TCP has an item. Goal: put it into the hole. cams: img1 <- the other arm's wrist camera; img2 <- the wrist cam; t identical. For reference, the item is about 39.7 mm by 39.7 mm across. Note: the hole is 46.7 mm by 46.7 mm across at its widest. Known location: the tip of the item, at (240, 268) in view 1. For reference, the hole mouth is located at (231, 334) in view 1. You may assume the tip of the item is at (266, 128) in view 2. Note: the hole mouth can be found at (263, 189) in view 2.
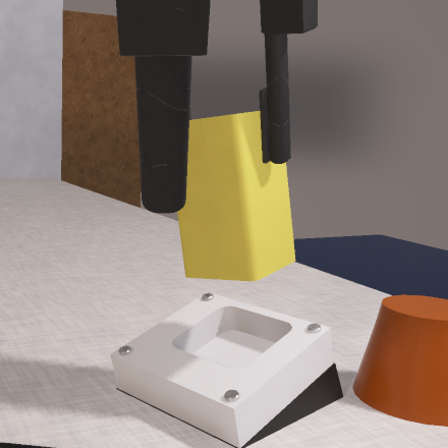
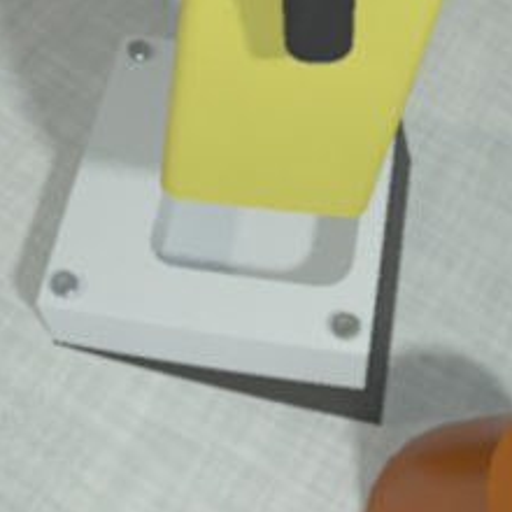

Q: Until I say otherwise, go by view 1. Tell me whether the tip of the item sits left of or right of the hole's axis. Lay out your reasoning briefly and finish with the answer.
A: Leading end at (240, 268), hole at (231, 334)
Gap along the axis ≈ 36.8 mm
Pushed straight in, it lands at (249, 335)
Its miss has a component of 18.0 px right
Scale that way ≈ 2.03 px/mm
Offset = 18.0 / 2.03 = 8.9 mm
So: Right
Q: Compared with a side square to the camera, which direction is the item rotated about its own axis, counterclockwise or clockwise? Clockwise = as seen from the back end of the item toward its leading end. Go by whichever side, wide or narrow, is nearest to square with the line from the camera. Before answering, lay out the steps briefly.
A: Across its leading end, its midline runs from (206, 266) to (278, 270)
Square to the camera, that would run from (198, 272) to (283, 263)
So it's rolled about 33° clockwise
So: Clockwise
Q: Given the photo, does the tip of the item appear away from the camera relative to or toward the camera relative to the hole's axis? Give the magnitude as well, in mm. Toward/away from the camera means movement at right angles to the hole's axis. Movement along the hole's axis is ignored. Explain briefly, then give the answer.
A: View 1: leading end at (240, 268), hole at (231, 334)
View 2: leading end at (266, 128), hole at (263, 189)
Let g be the gap along the axis, d the offset away from view 1's camera, and s the offset to the right in view 1
s ≈ 8.8 mm
In view 1 it looks 30.0 mm out along the axis: 0.86 g + 0.51 d - 0.01 s = 30.0
In view 2 it looks 1.6 mm across the axis (right is positive): 0.87 d + 0.49 s = 1.6
Solving: g = 36.8 mm, d = -3.1 mm
So: Toward, 3.1 mm
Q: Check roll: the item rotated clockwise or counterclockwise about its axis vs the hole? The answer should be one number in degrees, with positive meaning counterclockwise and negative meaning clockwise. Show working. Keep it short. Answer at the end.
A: Across its leading end, its midline runs from (206, 266) to (278, 270)
Matched to the hole, that would run from (209, 265) to (274, 271)
So it's rolled about 8° counterclockwise
So: 8
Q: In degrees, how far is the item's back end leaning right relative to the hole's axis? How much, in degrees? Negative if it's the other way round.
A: 1
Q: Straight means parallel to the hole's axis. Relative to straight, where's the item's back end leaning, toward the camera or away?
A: It's leaning away from the camera.
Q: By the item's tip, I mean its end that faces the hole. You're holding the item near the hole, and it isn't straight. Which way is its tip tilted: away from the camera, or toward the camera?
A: toward
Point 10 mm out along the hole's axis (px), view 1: (229, 317)
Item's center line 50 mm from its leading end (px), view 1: (228, 162)
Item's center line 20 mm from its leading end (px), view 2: (282, 58)
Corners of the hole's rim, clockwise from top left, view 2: (187, 99), (373, 121), (349, 290), (143, 262)
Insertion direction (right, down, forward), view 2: [0.00, 0.63, 0.78]
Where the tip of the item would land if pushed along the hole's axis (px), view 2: (272, 222)
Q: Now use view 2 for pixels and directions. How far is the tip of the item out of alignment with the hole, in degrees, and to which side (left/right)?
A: 11 degrees, left
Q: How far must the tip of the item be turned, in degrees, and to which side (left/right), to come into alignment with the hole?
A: 11 degrees, right
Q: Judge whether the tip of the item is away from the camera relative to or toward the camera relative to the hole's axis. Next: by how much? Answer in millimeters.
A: Toward, 9.2 mm
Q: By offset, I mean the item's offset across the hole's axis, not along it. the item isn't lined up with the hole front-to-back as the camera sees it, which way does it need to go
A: back, away from the camera
